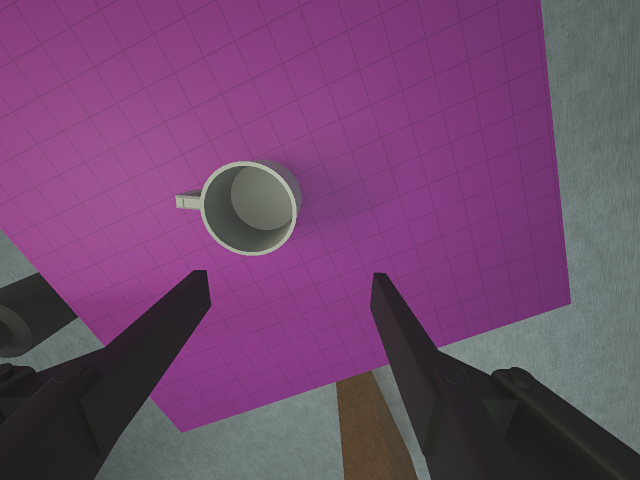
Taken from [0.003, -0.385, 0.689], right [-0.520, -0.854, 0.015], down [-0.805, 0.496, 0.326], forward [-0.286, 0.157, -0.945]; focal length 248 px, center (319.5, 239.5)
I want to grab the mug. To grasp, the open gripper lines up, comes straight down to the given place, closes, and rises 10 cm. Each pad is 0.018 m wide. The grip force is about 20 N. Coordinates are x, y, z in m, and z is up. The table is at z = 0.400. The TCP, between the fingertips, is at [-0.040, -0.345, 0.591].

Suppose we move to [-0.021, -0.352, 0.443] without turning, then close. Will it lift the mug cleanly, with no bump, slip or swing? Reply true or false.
true
